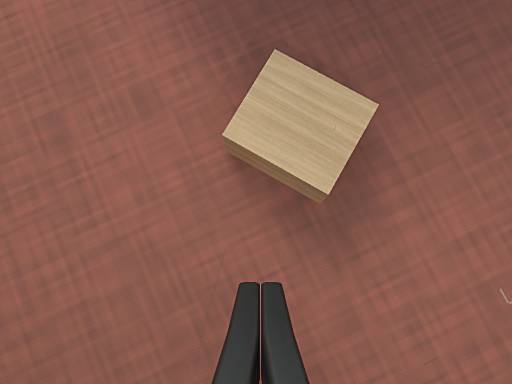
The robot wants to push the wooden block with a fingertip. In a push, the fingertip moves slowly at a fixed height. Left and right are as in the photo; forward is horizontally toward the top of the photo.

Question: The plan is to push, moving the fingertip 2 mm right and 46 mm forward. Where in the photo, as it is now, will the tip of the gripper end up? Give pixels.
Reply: [268, 133]

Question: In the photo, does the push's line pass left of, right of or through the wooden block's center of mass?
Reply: Left of it

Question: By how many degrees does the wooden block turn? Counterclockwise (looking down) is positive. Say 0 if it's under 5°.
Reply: -21
